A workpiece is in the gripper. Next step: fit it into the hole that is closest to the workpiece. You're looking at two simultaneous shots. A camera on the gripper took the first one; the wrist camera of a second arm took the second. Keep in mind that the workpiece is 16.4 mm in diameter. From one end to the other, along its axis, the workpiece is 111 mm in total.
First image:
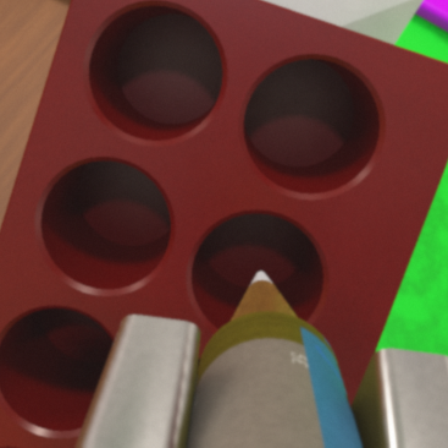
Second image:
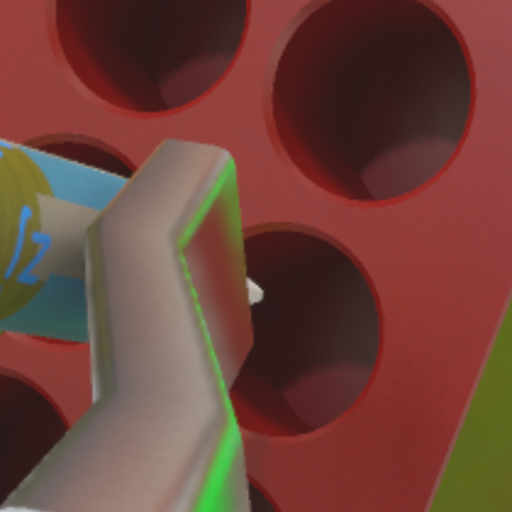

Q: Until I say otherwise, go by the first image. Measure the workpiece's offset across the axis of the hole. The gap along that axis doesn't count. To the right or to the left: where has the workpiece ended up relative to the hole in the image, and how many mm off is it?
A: To the right, 0.7 mm

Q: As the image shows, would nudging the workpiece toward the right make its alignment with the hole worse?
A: Yes

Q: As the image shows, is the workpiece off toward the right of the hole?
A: Yes

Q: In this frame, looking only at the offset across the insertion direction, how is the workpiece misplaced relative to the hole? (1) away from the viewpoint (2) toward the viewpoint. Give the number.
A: 2

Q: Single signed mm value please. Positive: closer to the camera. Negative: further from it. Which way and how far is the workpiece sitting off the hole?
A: 3.7

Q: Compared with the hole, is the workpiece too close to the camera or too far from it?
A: Too close
